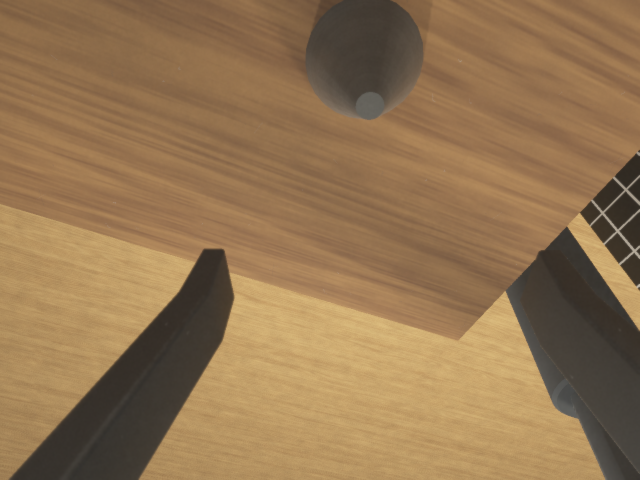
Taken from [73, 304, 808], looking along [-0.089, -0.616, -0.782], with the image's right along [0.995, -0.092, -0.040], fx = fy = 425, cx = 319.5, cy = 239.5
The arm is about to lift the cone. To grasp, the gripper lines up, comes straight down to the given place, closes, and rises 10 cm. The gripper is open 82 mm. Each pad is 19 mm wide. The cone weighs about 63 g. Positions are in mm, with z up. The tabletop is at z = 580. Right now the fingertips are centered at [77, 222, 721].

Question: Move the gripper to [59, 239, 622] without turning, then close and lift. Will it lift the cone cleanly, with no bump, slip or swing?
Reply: Yes.
